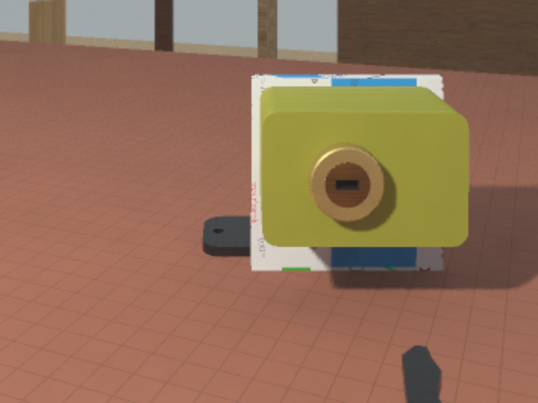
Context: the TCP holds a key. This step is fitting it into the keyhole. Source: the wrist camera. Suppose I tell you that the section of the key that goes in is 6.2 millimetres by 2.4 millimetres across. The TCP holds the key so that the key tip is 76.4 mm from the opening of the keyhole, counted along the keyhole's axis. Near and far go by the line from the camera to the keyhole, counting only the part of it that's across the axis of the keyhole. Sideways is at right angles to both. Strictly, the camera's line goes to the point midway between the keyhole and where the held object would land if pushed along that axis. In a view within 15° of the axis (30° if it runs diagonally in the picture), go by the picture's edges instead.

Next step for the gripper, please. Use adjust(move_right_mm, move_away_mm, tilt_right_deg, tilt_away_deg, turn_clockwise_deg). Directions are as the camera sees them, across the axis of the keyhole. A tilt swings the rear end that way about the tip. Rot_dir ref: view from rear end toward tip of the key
adjust(-0.5, -0.5, 8, 4, 0)
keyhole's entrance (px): (347, 185)
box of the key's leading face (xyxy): [414, 345, 426, 361]
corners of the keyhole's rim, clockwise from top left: (335, 180), (359, 180), (359, 189), (335, 189)
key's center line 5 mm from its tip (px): (423, 372)
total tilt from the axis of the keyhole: 9°
